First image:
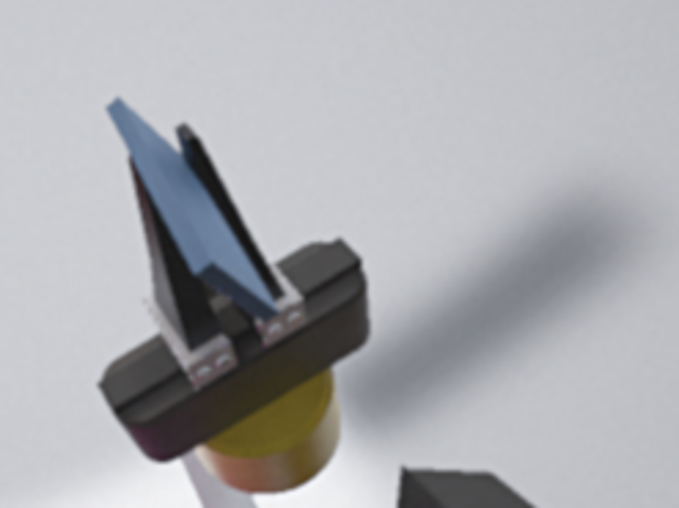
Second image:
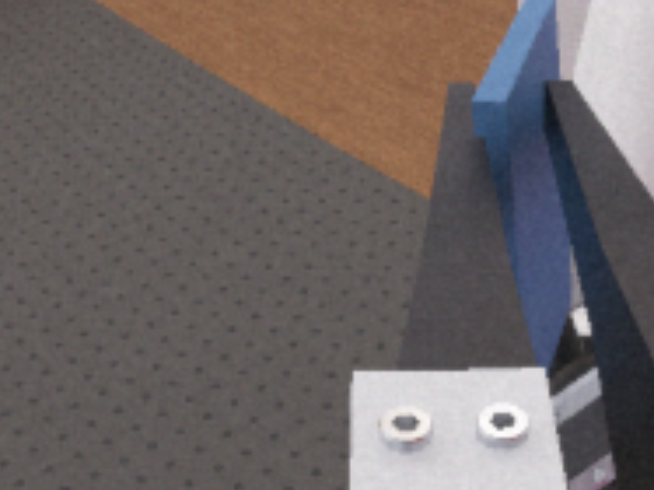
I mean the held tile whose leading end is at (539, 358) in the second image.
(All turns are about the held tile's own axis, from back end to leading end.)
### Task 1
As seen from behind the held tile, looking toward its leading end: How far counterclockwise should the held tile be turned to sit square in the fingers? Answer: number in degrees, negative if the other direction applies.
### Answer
+20

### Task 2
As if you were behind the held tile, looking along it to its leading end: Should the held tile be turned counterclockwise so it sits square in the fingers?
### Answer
yes
